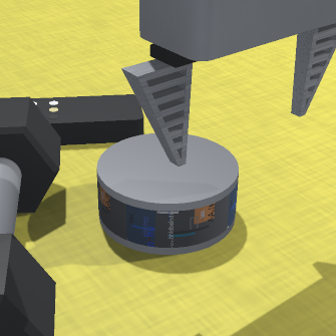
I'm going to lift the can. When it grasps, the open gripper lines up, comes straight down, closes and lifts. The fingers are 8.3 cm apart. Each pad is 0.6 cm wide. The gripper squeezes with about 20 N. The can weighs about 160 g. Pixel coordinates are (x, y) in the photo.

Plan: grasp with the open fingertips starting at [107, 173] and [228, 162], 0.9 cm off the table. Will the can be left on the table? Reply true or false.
true
